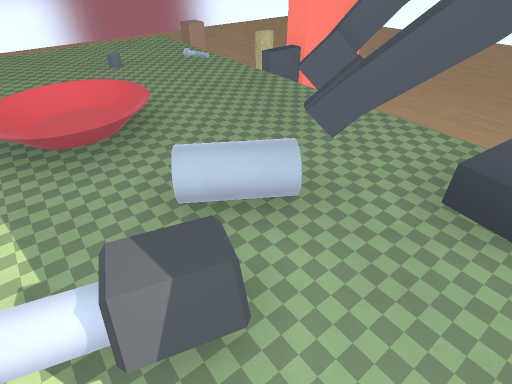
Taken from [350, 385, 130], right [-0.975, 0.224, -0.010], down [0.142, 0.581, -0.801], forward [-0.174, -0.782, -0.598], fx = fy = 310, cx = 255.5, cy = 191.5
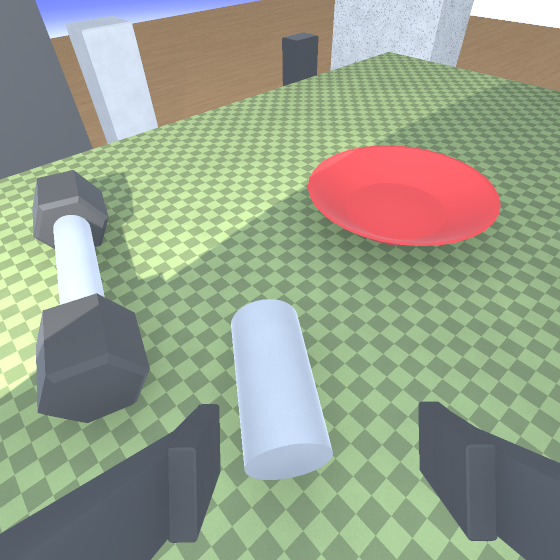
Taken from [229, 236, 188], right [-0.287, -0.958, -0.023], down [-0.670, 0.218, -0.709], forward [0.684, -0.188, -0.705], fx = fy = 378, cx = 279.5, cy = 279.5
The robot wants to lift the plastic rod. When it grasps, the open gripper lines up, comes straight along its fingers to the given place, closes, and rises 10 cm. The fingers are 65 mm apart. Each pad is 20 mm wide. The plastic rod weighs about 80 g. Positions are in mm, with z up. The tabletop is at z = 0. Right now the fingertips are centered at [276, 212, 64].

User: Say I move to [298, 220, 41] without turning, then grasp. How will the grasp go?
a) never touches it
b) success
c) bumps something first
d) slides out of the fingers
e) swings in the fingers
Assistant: d

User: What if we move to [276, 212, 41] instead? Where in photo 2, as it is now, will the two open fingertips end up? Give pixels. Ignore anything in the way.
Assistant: [228, 463] and [404, 462]

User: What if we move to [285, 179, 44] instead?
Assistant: [302, 412] and [466, 410]
